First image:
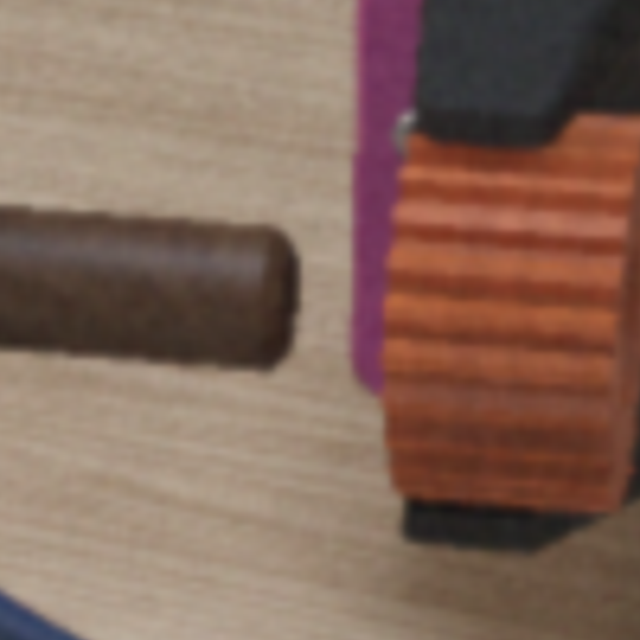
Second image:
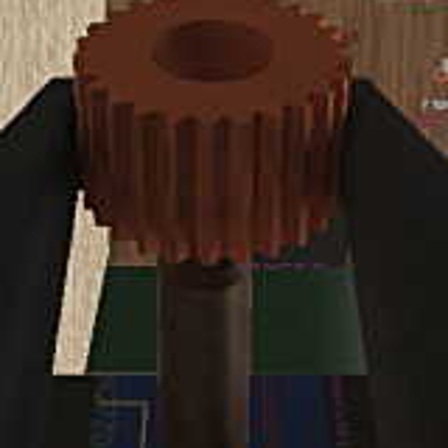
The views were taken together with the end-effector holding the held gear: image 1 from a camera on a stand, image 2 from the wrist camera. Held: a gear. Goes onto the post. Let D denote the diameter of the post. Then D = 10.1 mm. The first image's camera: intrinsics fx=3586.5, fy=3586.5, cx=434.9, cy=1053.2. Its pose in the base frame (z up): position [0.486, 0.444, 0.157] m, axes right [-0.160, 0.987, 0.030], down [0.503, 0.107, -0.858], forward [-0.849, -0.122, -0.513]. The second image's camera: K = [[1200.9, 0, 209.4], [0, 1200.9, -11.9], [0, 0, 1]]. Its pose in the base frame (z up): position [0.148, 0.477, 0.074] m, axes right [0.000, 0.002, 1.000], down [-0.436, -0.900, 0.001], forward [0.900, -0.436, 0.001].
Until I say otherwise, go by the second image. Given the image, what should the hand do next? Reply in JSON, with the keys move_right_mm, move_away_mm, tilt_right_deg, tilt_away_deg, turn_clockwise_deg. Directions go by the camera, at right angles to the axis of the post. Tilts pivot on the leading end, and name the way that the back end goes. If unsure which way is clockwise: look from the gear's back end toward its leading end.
{"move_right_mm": -0.8, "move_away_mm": 0.0, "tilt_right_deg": 0, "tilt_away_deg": 0, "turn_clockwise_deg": 0}
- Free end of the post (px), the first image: (290, 301)
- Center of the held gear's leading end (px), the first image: (413, 301)
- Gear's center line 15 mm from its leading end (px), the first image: (629, 318)
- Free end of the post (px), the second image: (204, 250)
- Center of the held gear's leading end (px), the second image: (211, 181)
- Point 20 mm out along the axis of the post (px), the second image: (204, 84)
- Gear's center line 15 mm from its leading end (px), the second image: (212, 51)
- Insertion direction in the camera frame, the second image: [0.00, 0.90, 0.44]
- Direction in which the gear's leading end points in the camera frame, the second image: [0.00, 0.90, 0.44]
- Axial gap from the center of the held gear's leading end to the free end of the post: 0.0087 m
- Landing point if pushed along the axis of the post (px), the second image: (211, 250)
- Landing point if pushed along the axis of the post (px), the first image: (290, 291)

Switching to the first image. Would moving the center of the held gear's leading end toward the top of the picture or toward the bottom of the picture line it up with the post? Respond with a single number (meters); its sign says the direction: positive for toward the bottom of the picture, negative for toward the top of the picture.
0.0007

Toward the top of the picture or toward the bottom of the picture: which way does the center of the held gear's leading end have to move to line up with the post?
Down
